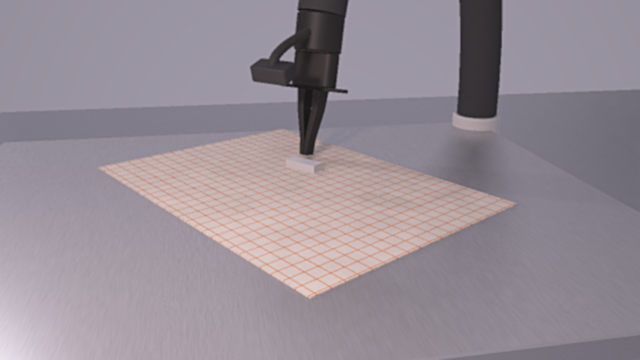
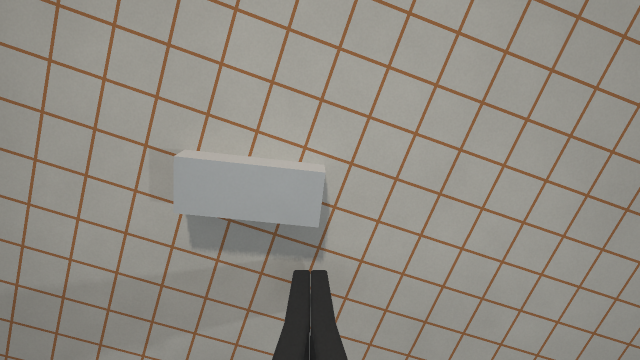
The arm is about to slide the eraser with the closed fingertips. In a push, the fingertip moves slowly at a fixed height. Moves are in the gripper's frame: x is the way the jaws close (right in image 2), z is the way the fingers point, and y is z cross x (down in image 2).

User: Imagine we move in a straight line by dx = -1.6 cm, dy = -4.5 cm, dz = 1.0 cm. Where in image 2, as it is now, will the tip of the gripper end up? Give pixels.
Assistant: (267, 182)

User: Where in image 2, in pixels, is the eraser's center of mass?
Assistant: (251, 188)

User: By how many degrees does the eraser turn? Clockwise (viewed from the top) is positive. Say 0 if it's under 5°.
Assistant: -40
